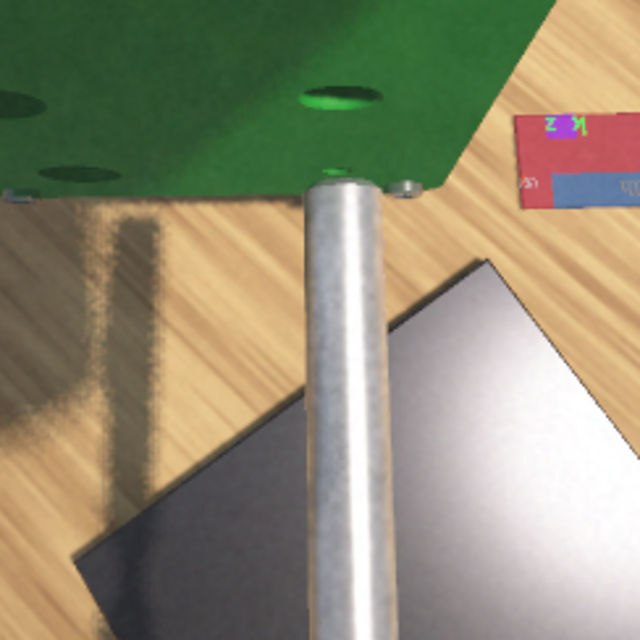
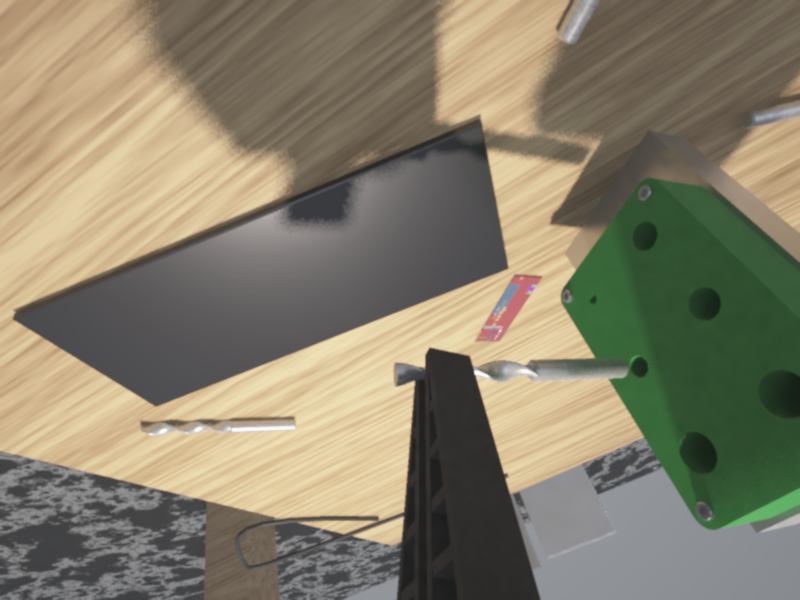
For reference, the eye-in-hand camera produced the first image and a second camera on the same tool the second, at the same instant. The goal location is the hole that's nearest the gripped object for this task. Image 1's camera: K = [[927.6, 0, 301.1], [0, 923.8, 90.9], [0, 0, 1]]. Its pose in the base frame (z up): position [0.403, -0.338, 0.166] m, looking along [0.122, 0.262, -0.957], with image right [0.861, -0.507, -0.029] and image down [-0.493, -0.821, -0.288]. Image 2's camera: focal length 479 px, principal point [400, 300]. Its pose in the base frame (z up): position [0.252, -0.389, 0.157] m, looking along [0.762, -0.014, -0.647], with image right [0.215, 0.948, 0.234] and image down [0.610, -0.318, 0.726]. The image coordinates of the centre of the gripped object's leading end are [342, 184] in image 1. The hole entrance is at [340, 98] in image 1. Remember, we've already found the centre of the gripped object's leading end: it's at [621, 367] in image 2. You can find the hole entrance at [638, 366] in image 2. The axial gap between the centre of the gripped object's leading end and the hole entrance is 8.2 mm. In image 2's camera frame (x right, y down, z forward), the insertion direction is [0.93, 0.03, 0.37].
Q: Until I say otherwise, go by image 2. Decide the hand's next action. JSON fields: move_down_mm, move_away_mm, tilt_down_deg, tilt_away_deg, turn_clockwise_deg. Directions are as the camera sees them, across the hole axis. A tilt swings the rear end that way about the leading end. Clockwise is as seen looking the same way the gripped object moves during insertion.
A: {"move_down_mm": -0.1, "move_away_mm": 0.1, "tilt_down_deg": 0, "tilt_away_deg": 0, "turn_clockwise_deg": 0}
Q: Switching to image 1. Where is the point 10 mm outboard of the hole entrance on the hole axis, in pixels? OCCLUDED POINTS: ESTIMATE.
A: [342, 203]
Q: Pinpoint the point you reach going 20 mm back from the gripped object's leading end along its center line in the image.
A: [348, 416]
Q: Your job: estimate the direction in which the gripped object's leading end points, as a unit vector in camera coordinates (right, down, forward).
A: [-0.01, -0.96, 0.29]
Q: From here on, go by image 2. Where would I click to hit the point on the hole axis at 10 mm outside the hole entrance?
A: [617, 367]
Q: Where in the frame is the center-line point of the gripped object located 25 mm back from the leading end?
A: [564, 369]
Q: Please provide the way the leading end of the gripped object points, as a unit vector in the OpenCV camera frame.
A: [0.93, 0.03, 0.37]
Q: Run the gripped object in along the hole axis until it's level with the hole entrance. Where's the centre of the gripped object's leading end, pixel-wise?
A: [639, 367]
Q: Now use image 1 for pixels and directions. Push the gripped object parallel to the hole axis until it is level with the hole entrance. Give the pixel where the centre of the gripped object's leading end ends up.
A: [340, 97]
